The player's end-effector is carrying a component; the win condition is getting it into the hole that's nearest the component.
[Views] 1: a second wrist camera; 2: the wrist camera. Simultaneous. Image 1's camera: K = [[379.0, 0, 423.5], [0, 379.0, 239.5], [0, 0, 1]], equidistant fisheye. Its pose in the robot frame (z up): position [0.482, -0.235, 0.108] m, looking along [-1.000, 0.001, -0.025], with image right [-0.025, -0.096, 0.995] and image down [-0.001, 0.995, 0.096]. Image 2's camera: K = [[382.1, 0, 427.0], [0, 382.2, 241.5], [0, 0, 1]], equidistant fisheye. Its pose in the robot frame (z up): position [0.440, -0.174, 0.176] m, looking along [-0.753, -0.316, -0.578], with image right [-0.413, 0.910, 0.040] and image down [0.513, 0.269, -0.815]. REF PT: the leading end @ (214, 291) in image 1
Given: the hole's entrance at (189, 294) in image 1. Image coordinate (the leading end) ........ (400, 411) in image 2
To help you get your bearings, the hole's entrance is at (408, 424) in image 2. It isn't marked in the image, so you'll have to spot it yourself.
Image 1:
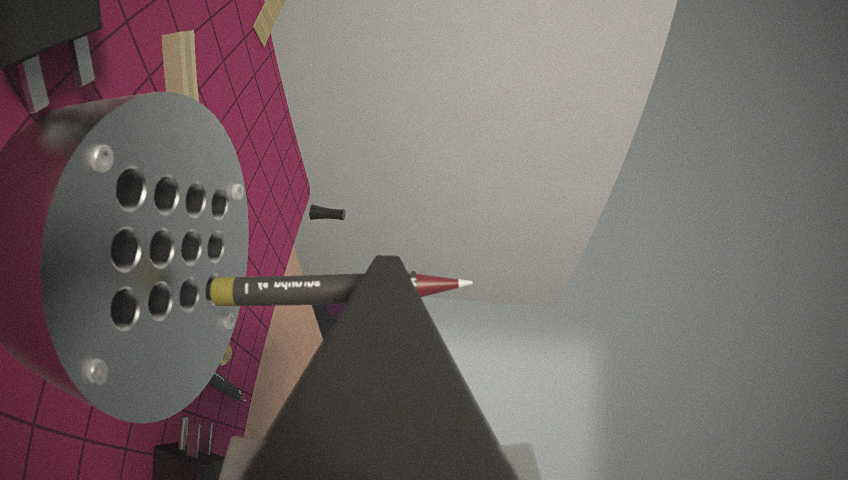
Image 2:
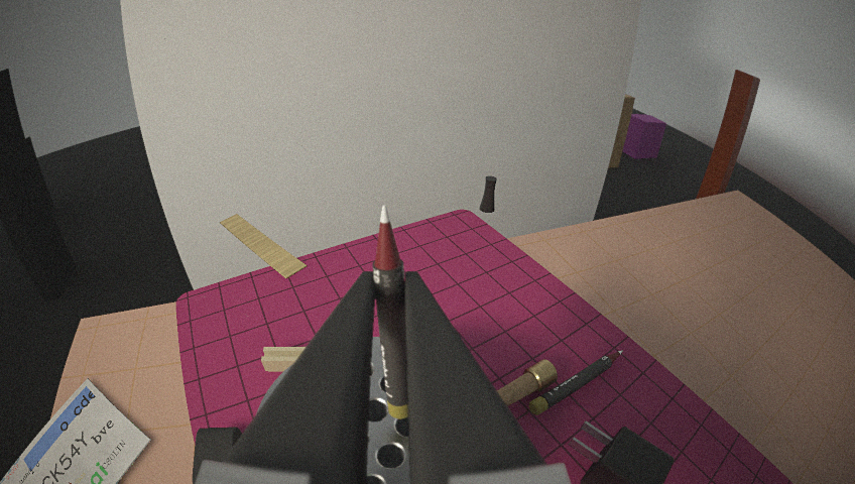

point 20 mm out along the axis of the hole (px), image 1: (236, 303)
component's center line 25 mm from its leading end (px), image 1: (283, 290)
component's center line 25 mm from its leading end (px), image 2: (396, 367)
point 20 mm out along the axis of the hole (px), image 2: (408, 401)
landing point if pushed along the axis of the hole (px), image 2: (400, 424)
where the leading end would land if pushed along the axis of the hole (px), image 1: (188, 286)
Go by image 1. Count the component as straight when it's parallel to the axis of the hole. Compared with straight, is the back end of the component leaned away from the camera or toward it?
Away from the camera
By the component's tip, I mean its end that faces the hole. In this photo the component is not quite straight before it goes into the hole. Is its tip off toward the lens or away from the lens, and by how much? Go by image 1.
Toward the lens, 7°
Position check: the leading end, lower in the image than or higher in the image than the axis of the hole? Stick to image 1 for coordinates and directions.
higher
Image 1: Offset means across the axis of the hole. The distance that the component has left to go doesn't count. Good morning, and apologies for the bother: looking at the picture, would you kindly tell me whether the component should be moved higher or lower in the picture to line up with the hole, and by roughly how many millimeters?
Lower, by 2.6 mm
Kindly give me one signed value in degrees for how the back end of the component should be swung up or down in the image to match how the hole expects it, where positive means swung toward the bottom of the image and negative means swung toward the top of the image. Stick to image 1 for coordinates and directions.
+9°
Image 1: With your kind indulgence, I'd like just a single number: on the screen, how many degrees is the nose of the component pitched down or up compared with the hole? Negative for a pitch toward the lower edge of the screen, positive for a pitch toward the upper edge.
-9°
